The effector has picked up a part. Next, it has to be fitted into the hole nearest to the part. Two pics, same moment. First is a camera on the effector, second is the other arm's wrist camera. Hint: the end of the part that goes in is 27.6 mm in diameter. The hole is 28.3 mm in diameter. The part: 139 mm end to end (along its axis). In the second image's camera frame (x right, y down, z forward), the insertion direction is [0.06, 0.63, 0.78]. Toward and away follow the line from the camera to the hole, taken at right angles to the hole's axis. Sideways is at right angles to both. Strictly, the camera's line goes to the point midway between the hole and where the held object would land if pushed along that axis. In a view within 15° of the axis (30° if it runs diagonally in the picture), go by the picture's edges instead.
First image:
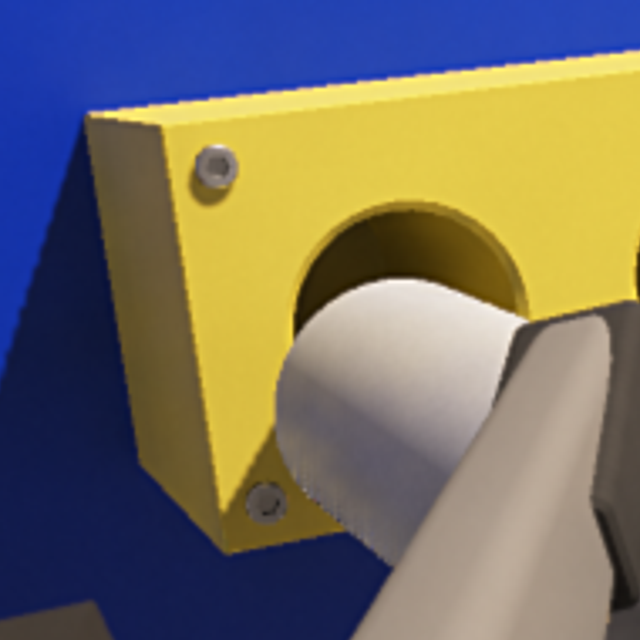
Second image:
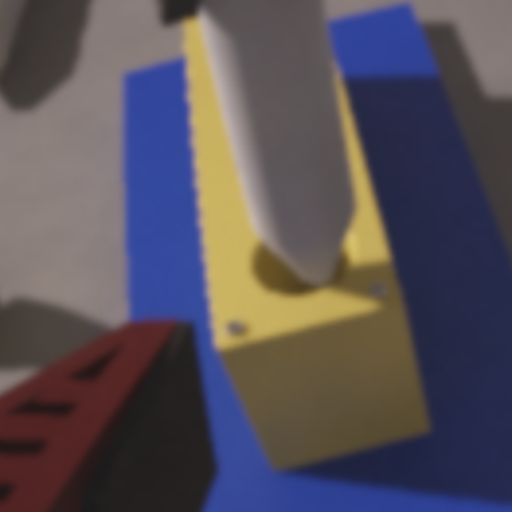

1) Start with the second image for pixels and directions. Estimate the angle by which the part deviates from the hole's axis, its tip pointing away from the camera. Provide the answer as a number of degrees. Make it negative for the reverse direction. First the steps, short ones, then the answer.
If it were straight, the part would be seen about 43° from end-on
It's seen about 44° from end-on
Its tail end leans 44 - 43 = 1° away from the camera, so its tip points toward the camera
=> -1
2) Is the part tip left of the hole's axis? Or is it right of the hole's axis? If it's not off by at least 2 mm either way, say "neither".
Right
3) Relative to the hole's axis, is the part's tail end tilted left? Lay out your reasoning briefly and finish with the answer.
Tip at (319, 276)
50 mm back along its center line: (287, 134)
If it were straight, that would be at (279, 139)
The difference has a component of 9.0 px right
At about 4.18 px/mm, that's 9.0 / 4.18 = 2.2 mm
Its tail end leans asin(2.2 / 50) = 3° that way, so its tip points left
=> No
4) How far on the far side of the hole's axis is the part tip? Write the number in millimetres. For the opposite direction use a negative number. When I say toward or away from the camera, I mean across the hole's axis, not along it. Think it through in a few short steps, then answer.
The second image: tip at (319, 276), hole at (302, 255)
The first image: tip at (335, 367), hole at (410, 326)
Let g be the gap along the axis, d the offset away from the second image's camera, and s the offset to the right in the second image
s ≈ 2.7 mm
In the second image it looks -7.0 mm out along the axis: 0.7 g + 0.72 d = -7.0
In the first image it looks 7.8 mm across the axis (down is positive): -0.56 d + 0.83 s = 7.8
Solving: g = 0.2 mm, d = -9.9 mm
=> -9.9
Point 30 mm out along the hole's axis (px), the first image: (489, 358)
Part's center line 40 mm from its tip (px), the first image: (444, 432)
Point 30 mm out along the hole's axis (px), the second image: (279, 177)
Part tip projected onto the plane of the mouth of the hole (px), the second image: (319, 277)
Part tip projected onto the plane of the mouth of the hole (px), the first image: (335, 367)
